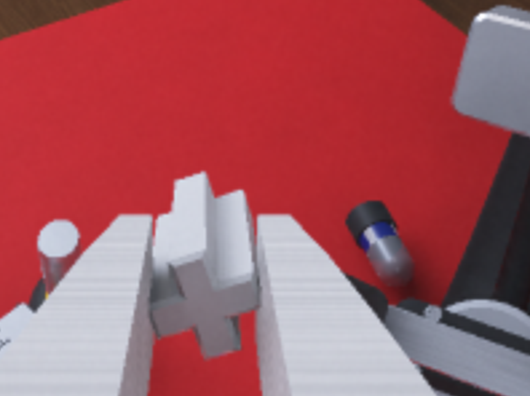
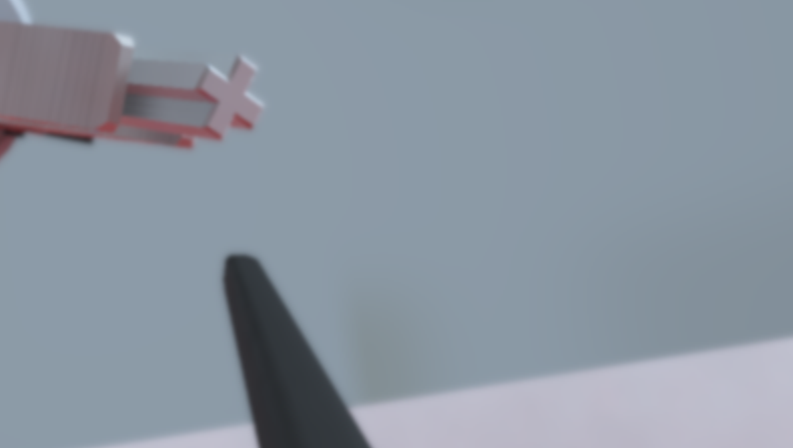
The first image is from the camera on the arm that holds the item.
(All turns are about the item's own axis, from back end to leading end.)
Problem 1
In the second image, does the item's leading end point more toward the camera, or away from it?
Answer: Toward
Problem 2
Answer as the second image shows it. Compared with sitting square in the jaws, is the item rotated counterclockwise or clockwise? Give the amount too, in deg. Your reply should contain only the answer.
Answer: 19 deg clockwise
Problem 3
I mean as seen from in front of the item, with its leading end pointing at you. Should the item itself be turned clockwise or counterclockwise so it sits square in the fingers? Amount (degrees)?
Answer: 19 deg counterclockwise
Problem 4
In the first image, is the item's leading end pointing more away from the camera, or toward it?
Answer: Away
